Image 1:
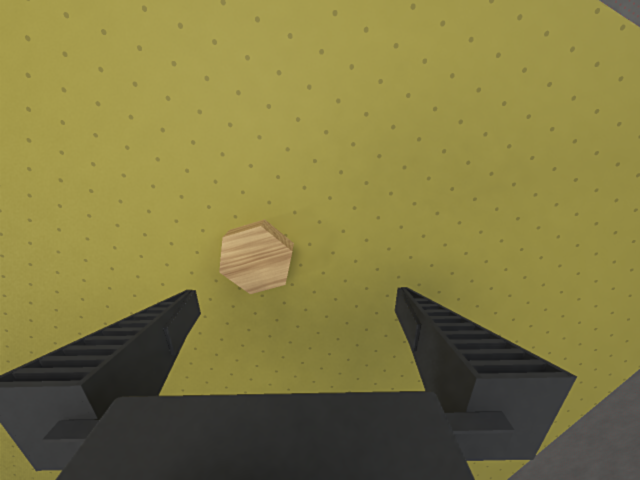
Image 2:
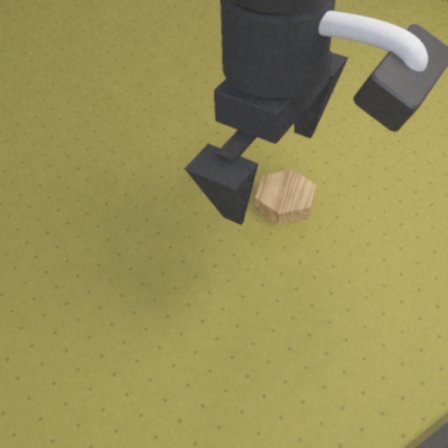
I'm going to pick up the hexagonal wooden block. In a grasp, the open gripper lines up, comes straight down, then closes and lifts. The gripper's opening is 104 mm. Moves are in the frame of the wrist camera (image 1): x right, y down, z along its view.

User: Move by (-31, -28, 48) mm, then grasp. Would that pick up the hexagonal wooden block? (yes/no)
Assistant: yes
